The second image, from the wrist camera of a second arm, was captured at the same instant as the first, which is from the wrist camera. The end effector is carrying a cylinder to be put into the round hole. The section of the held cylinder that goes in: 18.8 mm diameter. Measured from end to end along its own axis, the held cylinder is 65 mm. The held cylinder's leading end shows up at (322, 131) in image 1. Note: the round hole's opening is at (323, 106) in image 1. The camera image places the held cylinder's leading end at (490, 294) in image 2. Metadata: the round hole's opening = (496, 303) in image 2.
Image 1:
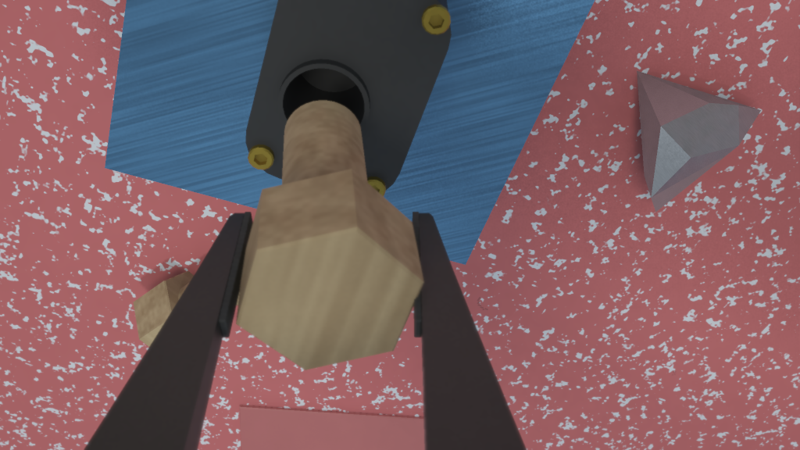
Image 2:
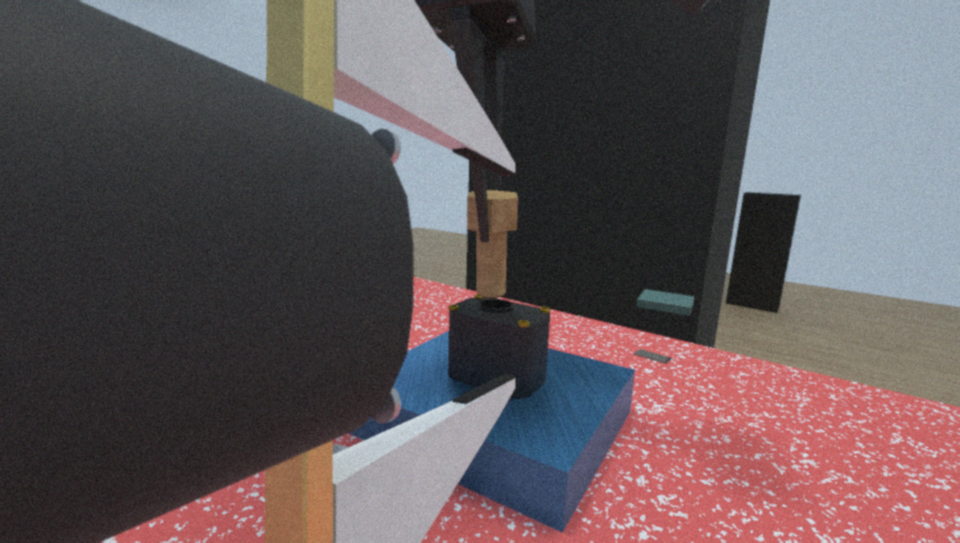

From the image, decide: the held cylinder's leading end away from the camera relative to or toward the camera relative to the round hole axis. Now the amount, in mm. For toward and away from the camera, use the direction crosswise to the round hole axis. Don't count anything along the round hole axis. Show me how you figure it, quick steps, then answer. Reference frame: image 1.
Image 1: tip at (322, 131), round hole at (323, 106)
Image 2: tip at (490, 294), round hole at (496, 303)
Let g be the gap along the axis, d the offset away from image 1's camera, and s the offset to the right in image 1
s ≈ 0.9 mm
In image 1 it looks 6.0 mm out along the axis: 0.45 g + 0.89 d = 6.0
In image 2 it looks 5.9 mm out along the axis: 0.95 g + 0.12 d - 0.28 s = 5.9
Solving: g = 6.0 mm, d = 3.7 mm
So: 3.7 mm away

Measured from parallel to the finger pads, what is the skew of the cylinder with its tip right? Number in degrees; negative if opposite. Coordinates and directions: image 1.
-6

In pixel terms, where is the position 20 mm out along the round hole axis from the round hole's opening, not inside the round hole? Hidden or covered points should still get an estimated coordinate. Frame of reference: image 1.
(316, 145)

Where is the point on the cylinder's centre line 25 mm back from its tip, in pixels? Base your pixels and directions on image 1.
(325, 185)

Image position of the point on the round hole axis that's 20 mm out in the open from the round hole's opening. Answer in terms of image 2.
(497, 274)

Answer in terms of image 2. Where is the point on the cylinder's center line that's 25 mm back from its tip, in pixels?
(491, 257)

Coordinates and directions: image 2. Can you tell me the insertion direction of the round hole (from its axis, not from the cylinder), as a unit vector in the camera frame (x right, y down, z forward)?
[-0.03, 0.97, 0.23]

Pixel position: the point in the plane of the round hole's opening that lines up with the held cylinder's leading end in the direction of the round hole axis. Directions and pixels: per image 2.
(490, 303)

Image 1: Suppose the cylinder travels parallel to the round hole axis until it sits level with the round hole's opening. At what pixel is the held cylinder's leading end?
(324, 120)

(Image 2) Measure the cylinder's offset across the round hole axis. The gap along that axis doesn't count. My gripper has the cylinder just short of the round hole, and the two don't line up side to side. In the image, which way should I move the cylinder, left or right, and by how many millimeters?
Right, 3.8 mm

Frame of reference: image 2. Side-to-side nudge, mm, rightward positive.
3.8 mm
